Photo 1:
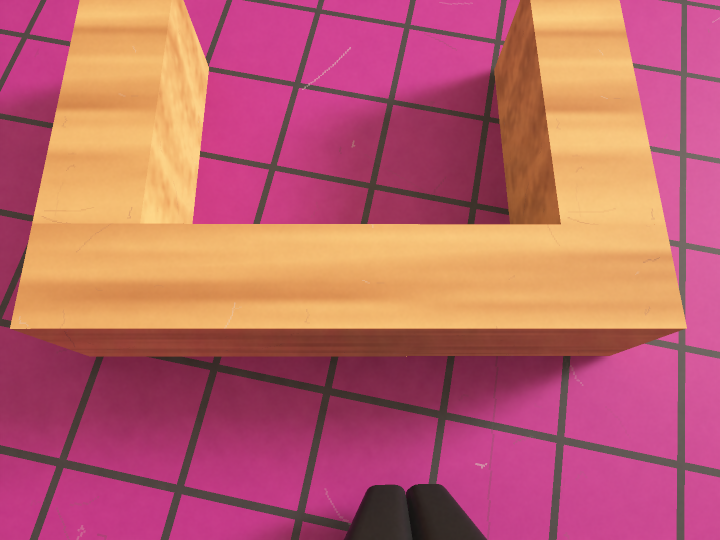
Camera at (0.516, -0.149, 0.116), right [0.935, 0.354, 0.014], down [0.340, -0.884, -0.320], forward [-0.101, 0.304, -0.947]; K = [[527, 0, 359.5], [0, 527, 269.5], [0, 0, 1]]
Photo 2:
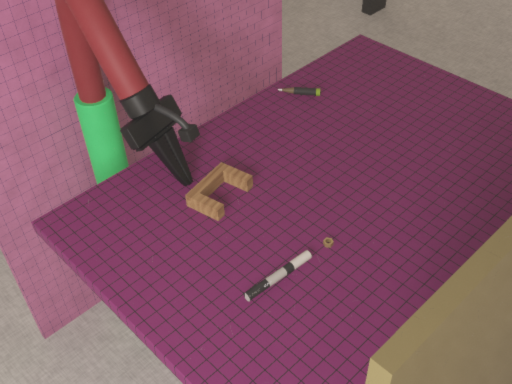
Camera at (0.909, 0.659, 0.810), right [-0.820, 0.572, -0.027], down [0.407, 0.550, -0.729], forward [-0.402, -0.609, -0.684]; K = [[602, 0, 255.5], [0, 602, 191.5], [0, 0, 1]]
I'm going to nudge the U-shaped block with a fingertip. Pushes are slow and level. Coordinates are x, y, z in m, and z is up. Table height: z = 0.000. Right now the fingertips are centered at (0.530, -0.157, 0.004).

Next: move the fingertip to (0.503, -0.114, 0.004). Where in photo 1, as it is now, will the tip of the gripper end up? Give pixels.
(353, 271)

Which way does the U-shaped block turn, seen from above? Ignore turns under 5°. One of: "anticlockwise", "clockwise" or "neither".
neither
